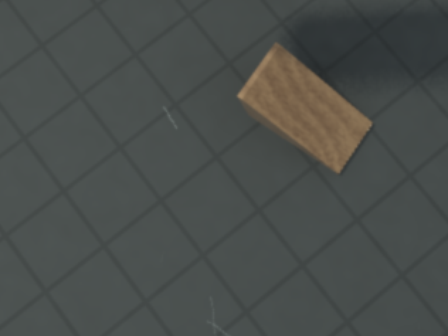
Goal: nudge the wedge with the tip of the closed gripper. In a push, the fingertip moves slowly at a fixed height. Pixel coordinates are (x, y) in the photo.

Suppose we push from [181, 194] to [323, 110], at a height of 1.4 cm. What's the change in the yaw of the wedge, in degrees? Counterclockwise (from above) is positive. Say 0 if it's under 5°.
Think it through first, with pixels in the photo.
In the photo, it goes mostly right.
The center of mass is at [296, 105].
The push's line passes below the center of mass.
Pushing right, below the center of mass, turns it counterclockwise.
Answer: 37
